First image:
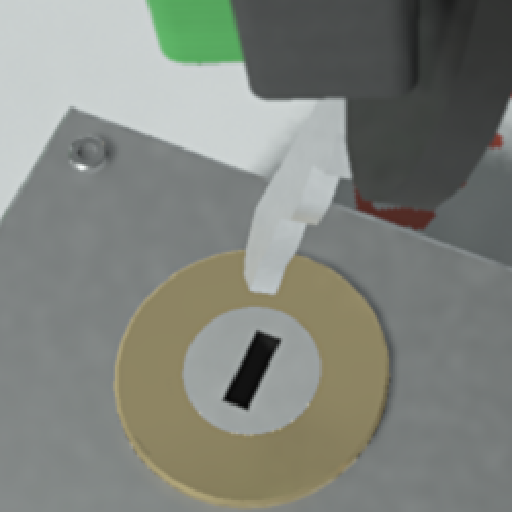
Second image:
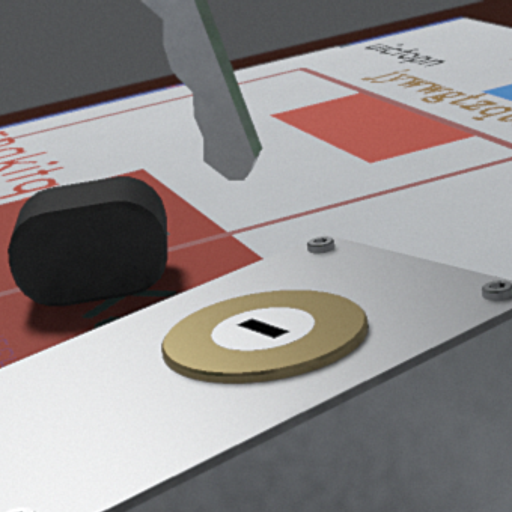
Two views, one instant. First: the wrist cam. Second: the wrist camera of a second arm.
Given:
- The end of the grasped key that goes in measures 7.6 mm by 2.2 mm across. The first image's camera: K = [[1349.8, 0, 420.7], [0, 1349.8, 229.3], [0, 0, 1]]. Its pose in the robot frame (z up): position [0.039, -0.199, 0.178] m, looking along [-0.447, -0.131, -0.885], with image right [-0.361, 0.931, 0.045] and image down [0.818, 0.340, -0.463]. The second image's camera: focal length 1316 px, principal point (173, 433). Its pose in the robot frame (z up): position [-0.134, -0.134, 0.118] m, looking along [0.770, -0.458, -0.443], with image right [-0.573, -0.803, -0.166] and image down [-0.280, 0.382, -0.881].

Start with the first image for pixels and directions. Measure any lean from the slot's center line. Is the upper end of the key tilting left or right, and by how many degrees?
Right, 16 degrees
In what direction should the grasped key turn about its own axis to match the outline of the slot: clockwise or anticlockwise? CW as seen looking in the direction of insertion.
Clockwise
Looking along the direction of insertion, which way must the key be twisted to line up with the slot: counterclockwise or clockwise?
clockwise
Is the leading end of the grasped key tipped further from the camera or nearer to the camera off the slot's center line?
Further
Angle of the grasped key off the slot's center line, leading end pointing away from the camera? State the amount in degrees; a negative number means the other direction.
+6
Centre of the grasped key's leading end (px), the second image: (240, 175)
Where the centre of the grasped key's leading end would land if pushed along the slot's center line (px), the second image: (264, 334)
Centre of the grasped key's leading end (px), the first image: (257, 264)
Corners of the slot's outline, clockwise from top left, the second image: (235, 325), (251, 318), (291, 331), (274, 339)
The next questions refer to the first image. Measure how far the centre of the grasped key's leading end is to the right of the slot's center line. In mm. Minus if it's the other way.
+2
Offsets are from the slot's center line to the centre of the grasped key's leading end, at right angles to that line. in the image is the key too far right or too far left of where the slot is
too far right
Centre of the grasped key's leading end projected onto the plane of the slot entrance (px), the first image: (270, 358)
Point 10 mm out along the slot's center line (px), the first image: (245, 329)
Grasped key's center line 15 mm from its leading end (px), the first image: (303, 192)
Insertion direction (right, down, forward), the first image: [-0.05, 0.46, 0.89]
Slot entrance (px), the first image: (252, 369)
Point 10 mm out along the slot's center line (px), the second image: (252, 257)
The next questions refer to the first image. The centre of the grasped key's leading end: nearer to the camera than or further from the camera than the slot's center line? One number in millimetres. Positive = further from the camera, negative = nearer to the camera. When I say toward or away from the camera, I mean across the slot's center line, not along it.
+1
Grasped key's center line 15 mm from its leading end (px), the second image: (198, 68)
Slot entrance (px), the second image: (262, 328)
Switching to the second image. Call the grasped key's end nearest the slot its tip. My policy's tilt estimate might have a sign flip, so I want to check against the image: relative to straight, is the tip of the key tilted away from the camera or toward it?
The tip is tilted away from the camera.
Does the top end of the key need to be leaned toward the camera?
No
